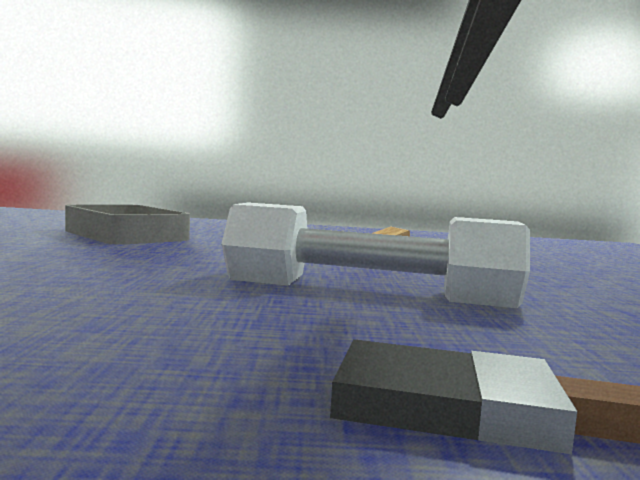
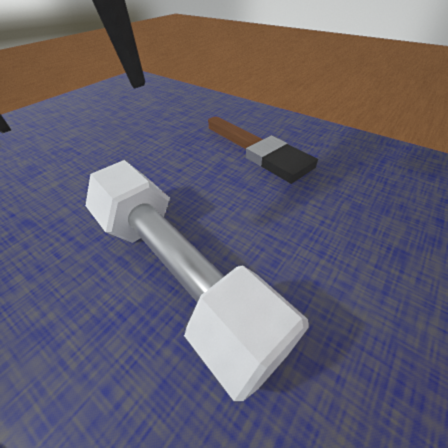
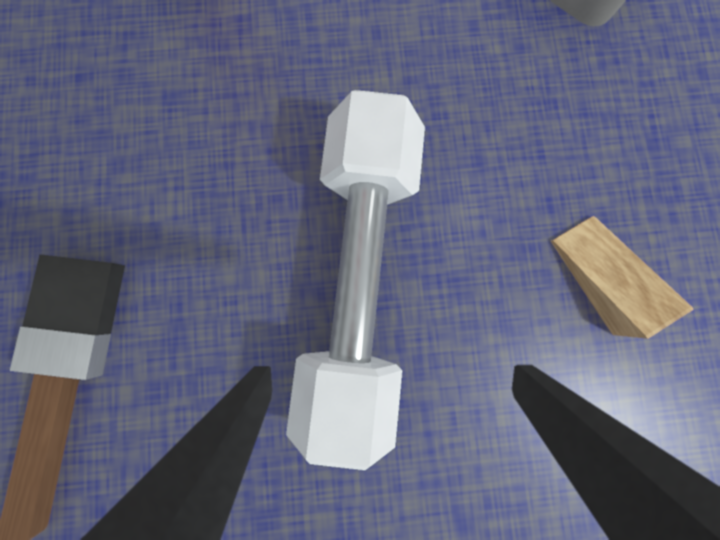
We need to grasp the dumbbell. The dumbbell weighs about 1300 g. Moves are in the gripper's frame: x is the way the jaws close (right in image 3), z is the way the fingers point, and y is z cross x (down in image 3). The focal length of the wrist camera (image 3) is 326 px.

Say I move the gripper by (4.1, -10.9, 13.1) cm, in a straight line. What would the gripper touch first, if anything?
The dumbbell
